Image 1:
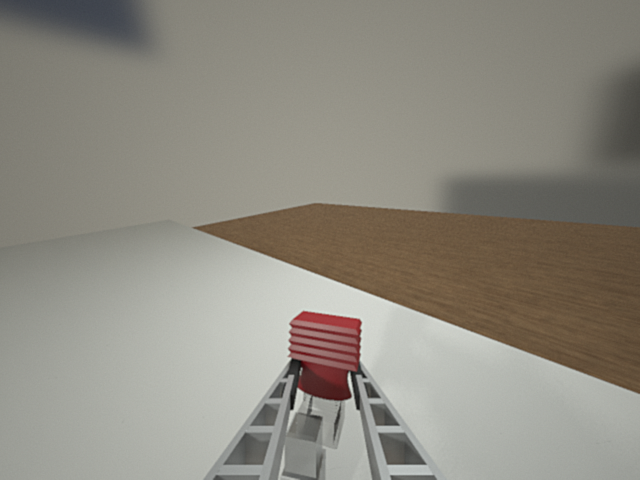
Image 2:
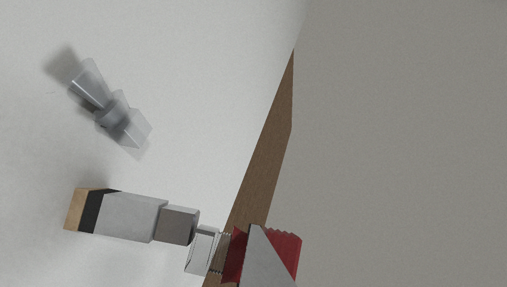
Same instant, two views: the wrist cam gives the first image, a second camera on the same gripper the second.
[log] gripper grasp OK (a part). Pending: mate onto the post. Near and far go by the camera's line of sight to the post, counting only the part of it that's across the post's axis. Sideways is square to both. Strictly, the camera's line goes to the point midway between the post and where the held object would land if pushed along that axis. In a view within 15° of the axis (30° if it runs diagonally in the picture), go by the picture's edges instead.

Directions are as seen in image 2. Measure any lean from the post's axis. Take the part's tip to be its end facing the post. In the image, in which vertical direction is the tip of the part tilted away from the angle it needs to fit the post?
Up

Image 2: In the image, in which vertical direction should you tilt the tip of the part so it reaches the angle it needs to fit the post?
Down

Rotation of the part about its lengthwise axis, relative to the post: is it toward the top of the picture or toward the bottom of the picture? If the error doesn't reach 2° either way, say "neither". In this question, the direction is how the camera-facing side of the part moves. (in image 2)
up

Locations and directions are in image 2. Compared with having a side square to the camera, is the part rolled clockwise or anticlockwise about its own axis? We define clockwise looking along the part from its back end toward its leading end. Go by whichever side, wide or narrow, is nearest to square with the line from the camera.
anticlockwise

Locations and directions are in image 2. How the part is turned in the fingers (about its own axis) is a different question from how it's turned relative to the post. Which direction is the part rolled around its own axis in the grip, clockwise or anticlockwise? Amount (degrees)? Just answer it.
clockwise, 15.9°
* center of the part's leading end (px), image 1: (321, 426)
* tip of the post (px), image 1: (304, 423)
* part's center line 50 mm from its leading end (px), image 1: (325, 350)
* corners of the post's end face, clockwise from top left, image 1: (296, 411), (320, 415), (314, 436), (288, 432)
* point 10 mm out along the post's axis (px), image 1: (304, 408)
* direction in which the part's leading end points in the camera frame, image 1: [-0.05, 1.00, -0.02]
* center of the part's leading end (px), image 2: (192, 245)
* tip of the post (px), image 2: (195, 227)
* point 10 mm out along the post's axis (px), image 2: (209, 229)
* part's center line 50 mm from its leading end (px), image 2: (263, 262)
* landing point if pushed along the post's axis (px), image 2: (191, 245)
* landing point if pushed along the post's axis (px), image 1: (321, 427)
